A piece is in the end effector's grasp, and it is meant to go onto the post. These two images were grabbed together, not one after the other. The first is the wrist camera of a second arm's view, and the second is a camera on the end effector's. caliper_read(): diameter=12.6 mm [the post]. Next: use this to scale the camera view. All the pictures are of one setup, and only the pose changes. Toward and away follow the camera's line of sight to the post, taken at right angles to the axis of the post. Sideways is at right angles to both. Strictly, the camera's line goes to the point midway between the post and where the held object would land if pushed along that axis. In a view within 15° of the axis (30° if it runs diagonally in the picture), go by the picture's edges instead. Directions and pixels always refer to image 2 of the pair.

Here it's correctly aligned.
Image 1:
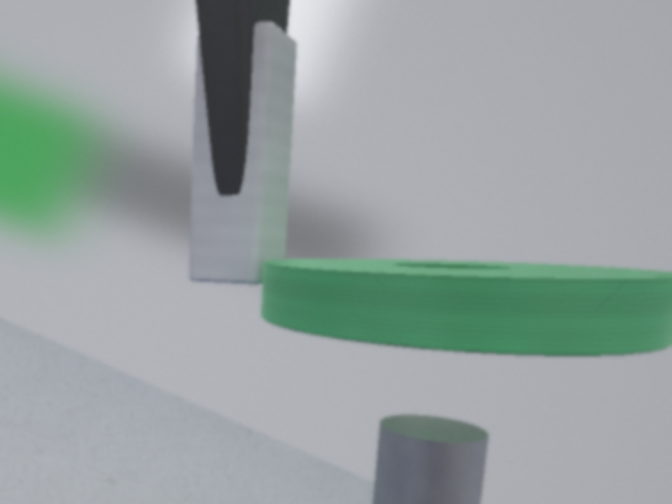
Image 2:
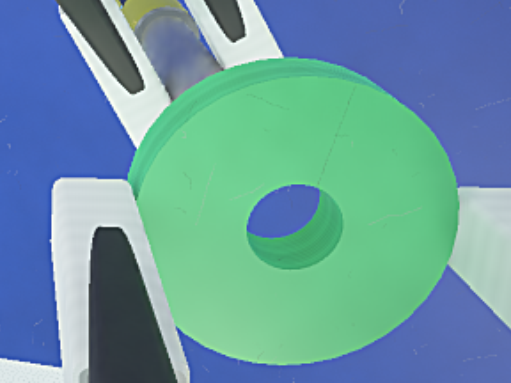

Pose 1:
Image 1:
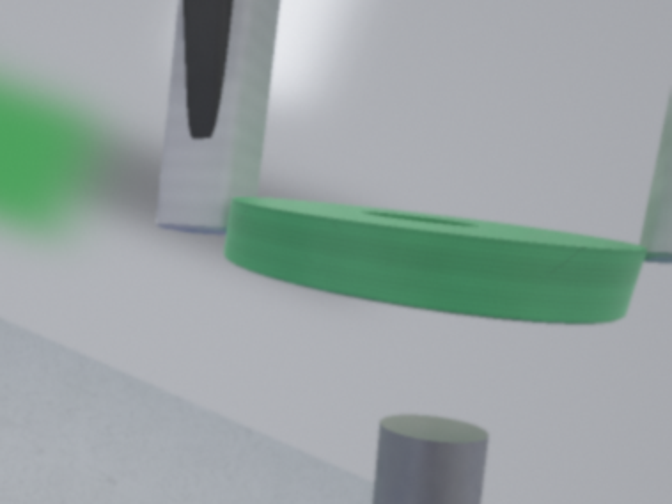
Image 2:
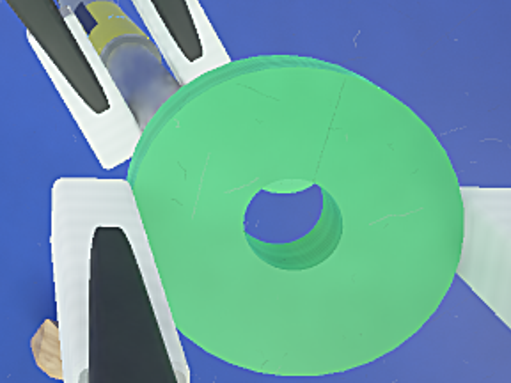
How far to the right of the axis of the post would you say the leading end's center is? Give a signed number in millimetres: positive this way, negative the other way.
5.3
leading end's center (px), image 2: (276, 201)
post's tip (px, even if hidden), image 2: (203, 163)
